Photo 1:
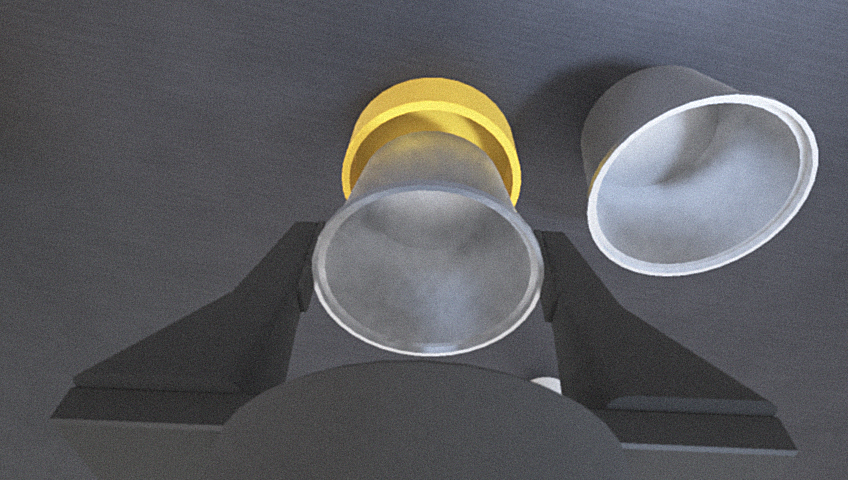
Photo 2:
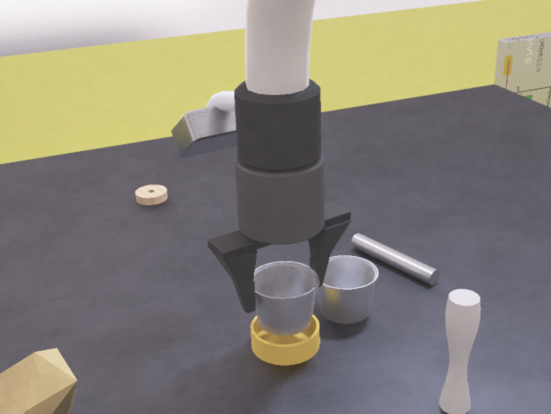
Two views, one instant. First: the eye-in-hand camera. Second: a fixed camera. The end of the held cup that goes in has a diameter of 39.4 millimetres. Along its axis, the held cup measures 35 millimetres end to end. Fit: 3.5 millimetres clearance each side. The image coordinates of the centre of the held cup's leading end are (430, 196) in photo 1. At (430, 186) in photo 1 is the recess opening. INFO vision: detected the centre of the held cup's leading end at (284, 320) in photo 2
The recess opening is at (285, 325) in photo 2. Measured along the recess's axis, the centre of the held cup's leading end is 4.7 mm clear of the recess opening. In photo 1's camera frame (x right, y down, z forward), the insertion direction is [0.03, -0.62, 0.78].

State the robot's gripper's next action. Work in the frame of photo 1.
It's lined up and straight, so slide it straight in.
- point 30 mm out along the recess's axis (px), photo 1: (428, 255)
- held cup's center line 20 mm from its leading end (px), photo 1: (428, 241)
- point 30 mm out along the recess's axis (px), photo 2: (284, 290)
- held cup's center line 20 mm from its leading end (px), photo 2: (284, 296)
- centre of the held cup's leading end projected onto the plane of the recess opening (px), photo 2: (285, 325)
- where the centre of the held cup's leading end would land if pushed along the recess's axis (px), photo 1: (430, 186)
